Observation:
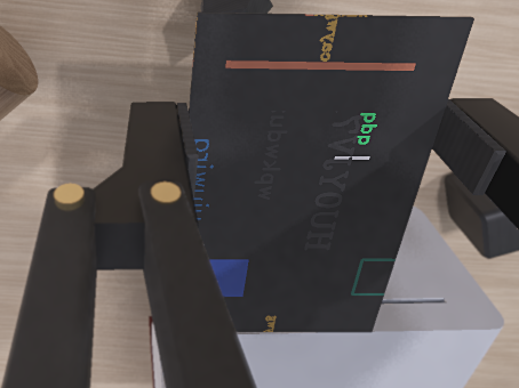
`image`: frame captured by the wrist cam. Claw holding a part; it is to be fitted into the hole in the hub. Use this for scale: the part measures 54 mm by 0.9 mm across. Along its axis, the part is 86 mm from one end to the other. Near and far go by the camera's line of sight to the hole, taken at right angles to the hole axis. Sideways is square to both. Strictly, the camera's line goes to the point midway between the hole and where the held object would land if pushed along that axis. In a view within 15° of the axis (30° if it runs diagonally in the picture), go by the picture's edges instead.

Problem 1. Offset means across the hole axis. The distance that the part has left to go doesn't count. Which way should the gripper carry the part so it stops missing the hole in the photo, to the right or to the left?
It should carry it to the right.

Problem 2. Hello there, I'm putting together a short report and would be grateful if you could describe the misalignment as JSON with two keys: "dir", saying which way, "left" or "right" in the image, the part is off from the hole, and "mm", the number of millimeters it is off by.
{"dir": "left", "mm": 17}

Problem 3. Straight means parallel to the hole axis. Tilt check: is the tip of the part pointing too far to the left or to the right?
right

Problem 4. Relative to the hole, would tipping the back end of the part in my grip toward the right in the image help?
Yes

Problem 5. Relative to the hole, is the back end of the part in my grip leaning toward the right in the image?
No

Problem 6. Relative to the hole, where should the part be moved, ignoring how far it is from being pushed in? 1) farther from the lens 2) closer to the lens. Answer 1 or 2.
1

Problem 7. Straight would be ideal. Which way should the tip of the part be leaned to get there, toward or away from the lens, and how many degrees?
Away from the lens, 7°

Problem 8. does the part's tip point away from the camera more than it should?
no
